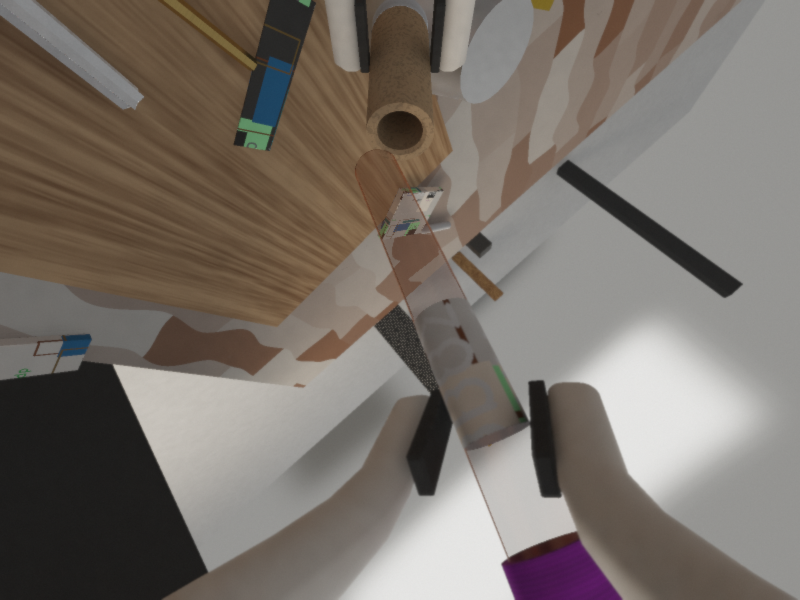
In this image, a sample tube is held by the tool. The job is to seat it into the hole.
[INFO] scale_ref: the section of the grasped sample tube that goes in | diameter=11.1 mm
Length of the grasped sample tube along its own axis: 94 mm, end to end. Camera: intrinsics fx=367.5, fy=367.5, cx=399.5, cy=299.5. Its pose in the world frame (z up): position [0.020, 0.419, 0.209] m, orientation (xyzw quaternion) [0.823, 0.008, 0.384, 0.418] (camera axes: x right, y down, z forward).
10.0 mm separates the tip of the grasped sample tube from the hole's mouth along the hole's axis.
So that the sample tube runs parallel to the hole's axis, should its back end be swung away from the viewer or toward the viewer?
away
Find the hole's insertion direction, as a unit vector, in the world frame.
[0.56, 0.28, -0.78]
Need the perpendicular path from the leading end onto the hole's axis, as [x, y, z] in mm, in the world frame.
[3.8, 3.6, 4.0]
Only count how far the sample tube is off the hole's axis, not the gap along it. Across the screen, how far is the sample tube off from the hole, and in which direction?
6.3 mm to the left
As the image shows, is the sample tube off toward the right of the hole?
No
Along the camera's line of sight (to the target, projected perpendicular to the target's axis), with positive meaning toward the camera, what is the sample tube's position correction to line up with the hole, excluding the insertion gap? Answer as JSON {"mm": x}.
{"mm": 1.9}
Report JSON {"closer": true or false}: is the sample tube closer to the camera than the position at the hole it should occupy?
{"closer": false}
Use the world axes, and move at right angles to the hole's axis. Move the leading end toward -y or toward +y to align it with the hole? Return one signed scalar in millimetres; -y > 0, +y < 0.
-3.6
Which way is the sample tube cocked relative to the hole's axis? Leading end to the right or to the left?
left
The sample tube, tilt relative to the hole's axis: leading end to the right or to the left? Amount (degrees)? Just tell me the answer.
17.7° left
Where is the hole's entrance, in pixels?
[399, 133]
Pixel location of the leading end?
[375, 166]
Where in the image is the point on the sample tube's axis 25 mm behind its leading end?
[406, 236]
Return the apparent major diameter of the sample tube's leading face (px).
39
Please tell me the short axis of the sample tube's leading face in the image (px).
32
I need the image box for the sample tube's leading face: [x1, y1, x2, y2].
[355, 149, 393, 183]
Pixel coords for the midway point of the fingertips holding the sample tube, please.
[489, 401]
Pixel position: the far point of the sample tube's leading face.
[376, 182]
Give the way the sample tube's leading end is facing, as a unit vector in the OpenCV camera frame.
[-0.31, -0.80, 0.52]
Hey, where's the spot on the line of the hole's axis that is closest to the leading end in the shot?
[399, 161]
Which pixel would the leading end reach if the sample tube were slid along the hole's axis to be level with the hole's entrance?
[376, 139]
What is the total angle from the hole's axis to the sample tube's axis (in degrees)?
19.4
